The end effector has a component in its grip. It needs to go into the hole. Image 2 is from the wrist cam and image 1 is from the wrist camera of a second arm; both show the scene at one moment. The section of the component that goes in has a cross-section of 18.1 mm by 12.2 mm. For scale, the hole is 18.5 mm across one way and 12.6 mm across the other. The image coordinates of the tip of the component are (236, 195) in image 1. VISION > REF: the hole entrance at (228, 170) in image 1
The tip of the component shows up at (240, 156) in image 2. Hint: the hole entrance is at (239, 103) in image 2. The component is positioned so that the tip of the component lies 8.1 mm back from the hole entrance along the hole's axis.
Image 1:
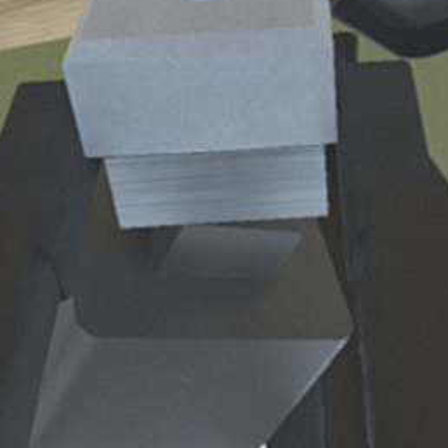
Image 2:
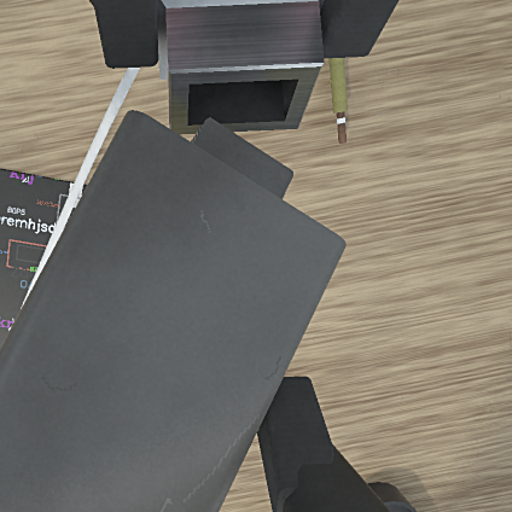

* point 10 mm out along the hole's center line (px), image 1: (236, 224)
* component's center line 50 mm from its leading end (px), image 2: (116, 400)
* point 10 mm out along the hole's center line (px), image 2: (243, 156)
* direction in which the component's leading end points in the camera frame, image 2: [0.45, -0.89, 0.10]
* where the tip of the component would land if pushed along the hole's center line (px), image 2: (237, 115)
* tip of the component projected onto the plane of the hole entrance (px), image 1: (230, 151)

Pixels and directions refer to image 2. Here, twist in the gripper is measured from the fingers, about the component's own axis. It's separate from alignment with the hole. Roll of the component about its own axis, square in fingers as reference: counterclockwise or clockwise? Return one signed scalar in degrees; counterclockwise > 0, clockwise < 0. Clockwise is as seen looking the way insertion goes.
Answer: -16

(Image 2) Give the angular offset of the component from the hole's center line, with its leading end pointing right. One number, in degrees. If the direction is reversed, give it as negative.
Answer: 29

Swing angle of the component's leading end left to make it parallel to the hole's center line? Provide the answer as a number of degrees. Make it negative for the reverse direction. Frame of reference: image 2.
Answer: 29

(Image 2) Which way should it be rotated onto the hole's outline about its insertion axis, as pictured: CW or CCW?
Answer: CCW

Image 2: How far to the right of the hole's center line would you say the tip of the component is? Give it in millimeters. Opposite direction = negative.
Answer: 0

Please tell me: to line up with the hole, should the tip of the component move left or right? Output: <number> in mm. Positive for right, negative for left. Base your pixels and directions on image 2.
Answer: 0

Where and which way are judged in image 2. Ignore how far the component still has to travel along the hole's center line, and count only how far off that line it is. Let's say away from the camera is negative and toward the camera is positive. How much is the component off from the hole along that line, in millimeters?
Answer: -4 mm

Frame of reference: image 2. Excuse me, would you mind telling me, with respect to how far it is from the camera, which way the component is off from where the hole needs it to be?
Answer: Too far from the camera
